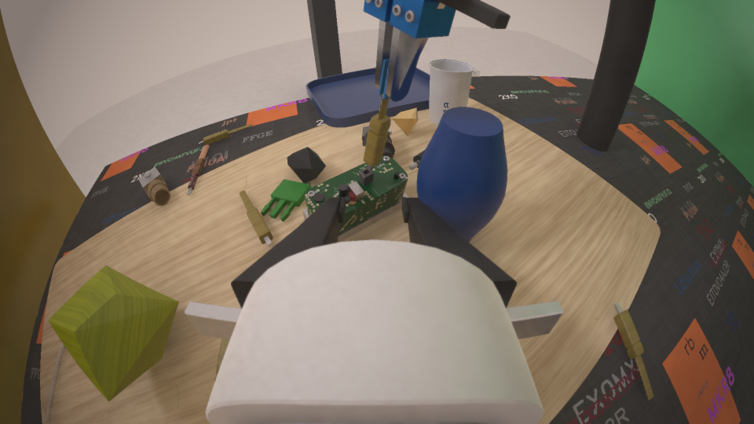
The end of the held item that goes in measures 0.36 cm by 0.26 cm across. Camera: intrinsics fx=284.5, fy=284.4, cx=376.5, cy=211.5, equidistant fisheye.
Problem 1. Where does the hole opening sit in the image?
[366, 172]
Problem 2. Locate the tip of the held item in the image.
[370, 168]
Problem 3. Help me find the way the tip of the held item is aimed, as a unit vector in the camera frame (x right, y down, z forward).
[-0.16, 0.57, 0.80]
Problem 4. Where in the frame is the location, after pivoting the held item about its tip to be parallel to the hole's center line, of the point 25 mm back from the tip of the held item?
[373, 141]
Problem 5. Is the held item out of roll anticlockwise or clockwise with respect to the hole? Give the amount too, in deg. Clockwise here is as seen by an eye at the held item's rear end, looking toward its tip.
Unclear from this view: somewhere between 15° clockwise and 42° anticlockwise. I'd look again from closer, or from another side.
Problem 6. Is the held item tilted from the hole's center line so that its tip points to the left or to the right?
left
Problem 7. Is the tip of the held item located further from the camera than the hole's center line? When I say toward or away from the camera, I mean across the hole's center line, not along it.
yes
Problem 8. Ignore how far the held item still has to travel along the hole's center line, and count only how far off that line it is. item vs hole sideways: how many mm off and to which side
2 mm, right
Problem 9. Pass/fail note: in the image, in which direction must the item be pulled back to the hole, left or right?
Left
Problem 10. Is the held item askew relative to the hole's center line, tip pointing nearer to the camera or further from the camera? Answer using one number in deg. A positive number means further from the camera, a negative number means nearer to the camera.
-3
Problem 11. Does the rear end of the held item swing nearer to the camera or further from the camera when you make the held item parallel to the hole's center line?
nearer
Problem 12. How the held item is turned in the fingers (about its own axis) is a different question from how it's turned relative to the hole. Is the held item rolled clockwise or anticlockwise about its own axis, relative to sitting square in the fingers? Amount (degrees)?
Can't tell exactly from this view: probably between 26° clockwise and 31° anticlockwise. A closer look or another angle would help.
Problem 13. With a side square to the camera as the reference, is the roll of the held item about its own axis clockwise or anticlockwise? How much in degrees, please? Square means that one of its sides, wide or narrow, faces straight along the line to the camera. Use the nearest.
Unclear from this view: probably between 63° clockwise and 6° clockwise. I'd look again from closer, or from another side.
